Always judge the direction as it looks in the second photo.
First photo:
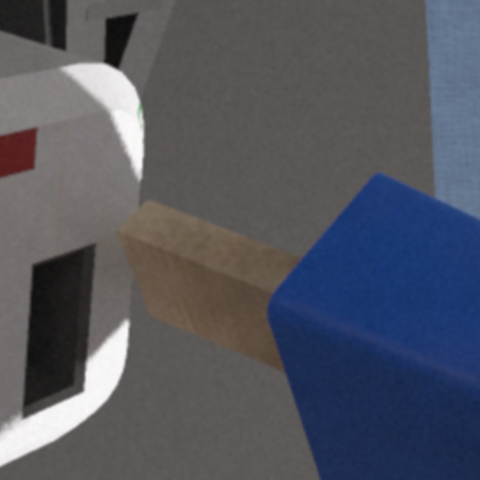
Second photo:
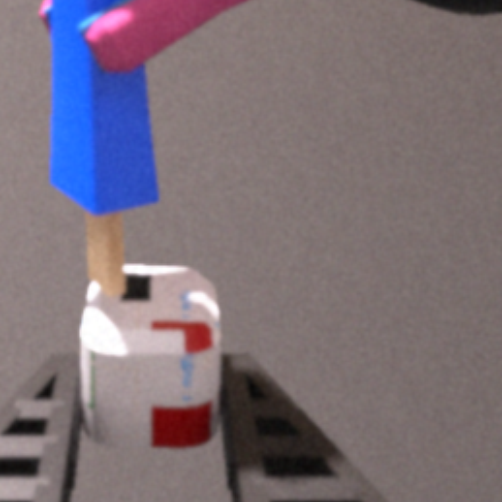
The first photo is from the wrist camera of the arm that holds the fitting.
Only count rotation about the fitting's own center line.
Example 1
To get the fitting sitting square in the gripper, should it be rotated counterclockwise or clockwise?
Clockwise

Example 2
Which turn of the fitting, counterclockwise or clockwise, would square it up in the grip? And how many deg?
5° clockwise
